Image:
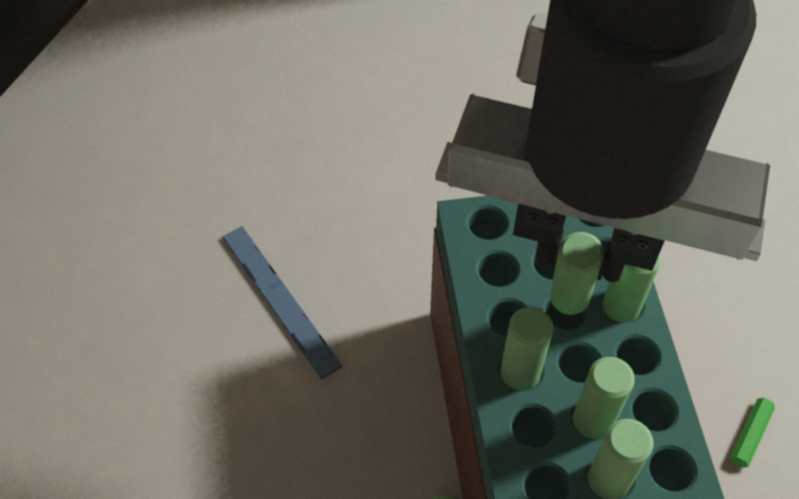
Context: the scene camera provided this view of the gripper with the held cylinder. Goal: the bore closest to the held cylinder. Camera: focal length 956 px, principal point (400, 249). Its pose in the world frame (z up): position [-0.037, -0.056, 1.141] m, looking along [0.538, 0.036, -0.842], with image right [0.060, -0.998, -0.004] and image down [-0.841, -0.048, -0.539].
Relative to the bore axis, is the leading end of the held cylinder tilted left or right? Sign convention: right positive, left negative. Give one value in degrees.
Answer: 1
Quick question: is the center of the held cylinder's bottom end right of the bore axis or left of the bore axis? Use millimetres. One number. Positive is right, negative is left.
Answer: 0.0
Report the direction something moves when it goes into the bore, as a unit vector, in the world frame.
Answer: [0.00, 0.00, -1.00]
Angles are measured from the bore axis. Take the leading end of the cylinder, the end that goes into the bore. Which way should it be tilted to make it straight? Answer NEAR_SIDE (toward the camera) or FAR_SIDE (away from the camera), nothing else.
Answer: NEAR_SIDE
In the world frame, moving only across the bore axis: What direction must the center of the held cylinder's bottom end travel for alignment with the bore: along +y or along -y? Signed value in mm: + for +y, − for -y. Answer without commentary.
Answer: 0.1
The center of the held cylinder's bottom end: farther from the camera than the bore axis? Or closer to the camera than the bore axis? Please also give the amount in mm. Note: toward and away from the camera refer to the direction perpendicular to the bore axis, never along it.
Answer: 0.4 mm farther
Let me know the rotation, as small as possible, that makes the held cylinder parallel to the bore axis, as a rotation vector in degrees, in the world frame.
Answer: [4, 12, 0]
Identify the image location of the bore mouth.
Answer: (566, 310)
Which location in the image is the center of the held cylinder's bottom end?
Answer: (570, 296)
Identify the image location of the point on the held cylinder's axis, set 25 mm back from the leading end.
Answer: (574, 280)
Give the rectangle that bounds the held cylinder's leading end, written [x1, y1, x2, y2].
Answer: [553, 281, 586, 312]
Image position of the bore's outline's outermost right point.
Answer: (585, 316)
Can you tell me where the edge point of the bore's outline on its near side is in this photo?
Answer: (561, 327)
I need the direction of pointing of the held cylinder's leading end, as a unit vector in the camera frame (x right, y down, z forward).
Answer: [0.09, 0.36, 0.93]
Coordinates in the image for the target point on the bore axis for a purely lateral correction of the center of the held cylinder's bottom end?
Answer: (569, 297)
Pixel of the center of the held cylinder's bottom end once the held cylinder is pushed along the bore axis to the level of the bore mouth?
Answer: (566, 309)
